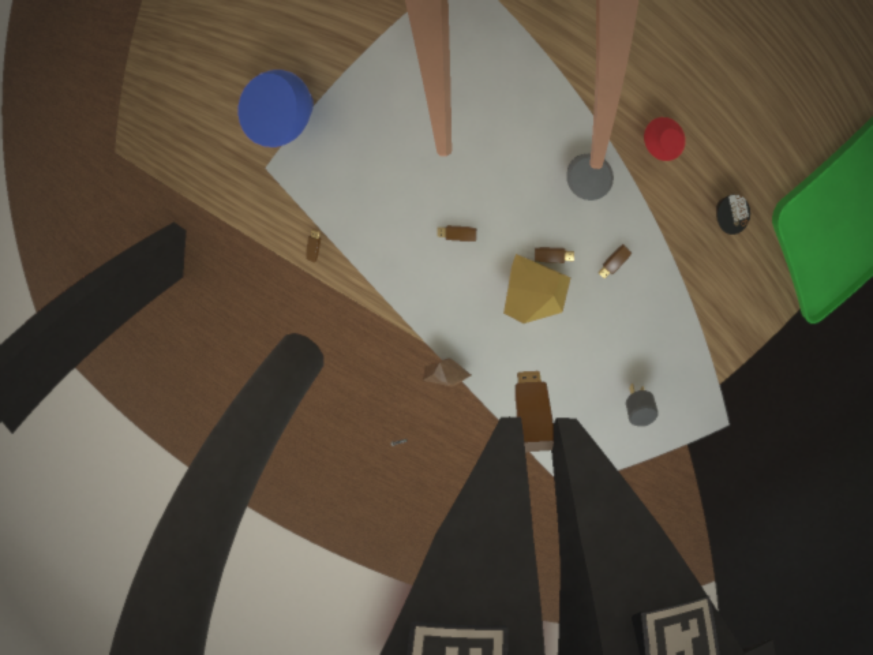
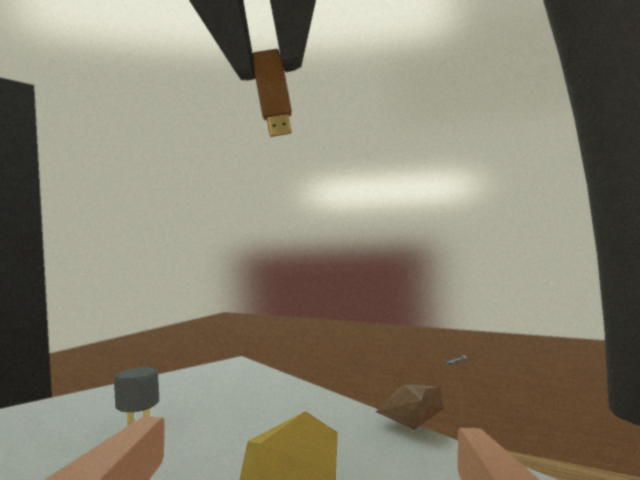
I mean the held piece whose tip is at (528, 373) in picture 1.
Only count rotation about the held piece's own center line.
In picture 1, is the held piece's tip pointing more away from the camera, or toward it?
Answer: Away
